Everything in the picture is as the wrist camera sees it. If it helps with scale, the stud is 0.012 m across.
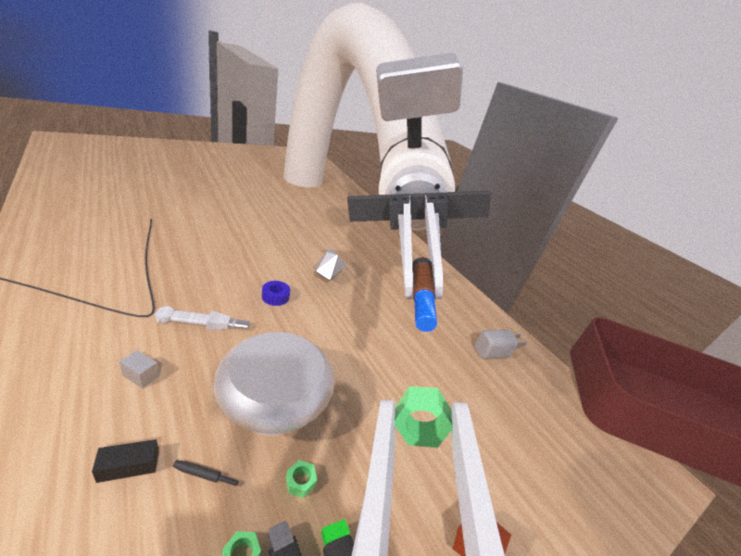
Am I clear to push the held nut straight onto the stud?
No. Swing the held nut's back end 3 deg right and 18 deg away from the camera, pivoting on its leading end. Move the held nut 3.5 mm right and 8.6 mm away from the camera. Then push it straight on.
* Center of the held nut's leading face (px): [423, 407]
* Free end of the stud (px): [426, 324]
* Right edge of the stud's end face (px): [437, 324]
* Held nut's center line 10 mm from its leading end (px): [422, 425]
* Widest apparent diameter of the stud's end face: 21 px
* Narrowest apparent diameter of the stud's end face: 16 px
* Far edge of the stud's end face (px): [426, 332]
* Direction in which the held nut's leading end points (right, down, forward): [0.17, -0.29, 0.94]
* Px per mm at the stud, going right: 1.9
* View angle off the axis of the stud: 42 deg
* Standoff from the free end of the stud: 58.0 mm
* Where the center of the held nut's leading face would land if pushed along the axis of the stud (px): [418, 312]
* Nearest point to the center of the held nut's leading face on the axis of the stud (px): [433, 420]
